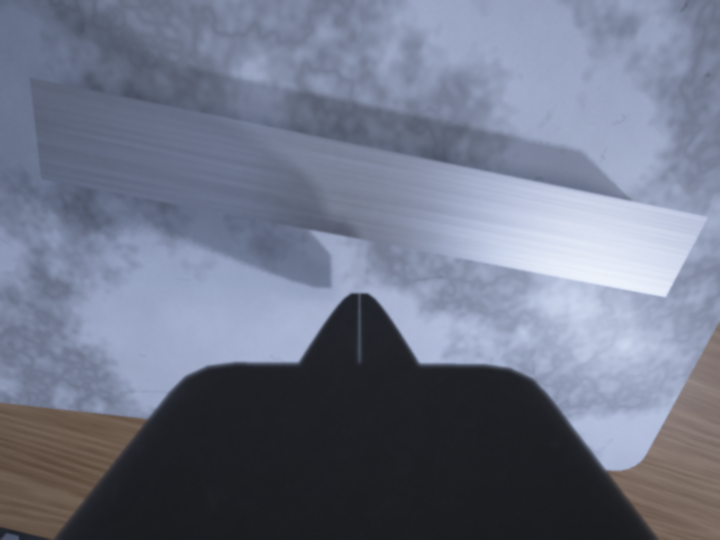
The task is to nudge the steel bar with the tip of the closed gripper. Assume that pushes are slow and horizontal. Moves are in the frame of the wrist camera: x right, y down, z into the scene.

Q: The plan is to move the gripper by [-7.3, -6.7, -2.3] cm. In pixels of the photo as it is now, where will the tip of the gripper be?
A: [140, 117]

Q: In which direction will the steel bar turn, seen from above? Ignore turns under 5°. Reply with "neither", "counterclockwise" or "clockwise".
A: clockwise

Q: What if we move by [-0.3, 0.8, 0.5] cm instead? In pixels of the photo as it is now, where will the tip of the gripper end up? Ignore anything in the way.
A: [351, 327]

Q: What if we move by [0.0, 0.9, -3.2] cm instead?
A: [359, 349]
